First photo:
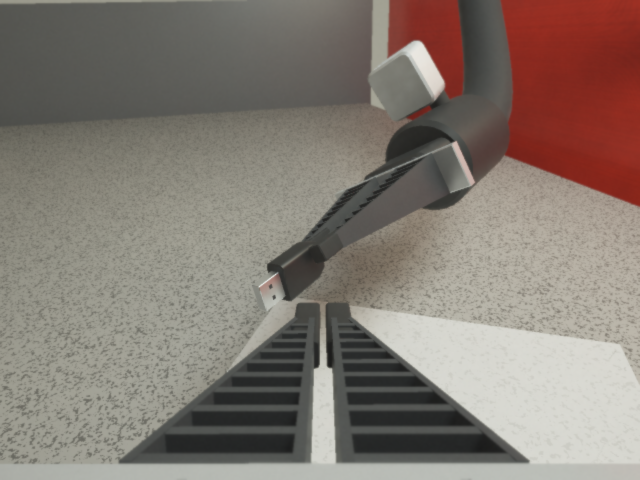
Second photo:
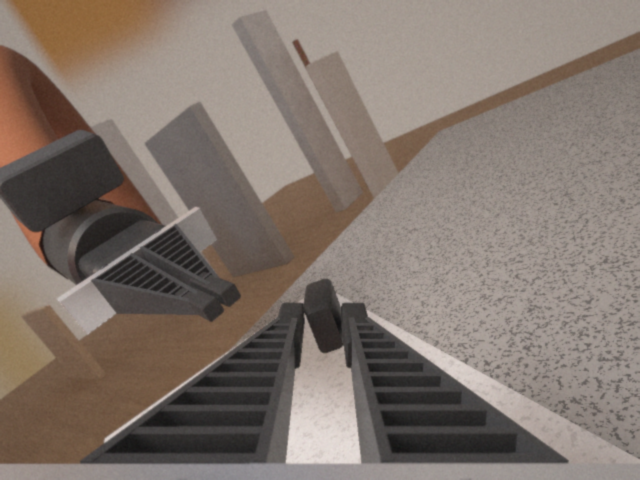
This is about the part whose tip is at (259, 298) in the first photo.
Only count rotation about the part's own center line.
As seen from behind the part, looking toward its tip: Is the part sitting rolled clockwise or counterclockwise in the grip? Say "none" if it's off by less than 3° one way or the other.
Counterclockwise

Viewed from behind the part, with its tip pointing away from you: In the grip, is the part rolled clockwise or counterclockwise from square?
Counterclockwise

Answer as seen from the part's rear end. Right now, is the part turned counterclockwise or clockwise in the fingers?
Counterclockwise
